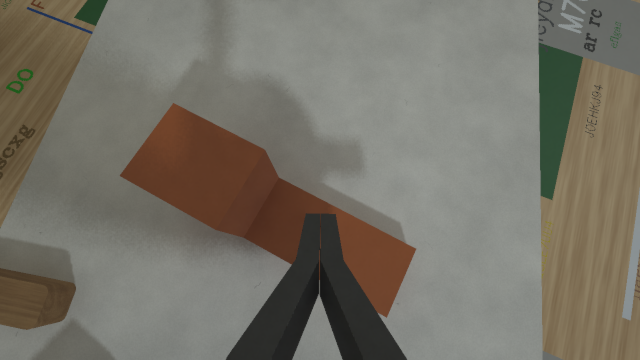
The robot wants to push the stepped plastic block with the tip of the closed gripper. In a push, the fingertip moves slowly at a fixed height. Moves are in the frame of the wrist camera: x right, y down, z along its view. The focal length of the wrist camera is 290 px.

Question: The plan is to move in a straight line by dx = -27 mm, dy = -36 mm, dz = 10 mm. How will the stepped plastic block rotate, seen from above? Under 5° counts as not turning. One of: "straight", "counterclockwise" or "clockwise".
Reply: counterclockwise

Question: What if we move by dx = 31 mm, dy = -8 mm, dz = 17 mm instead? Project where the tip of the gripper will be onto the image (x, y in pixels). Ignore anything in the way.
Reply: (385, 208)

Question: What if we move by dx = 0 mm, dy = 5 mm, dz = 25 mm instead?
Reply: (320, 232)
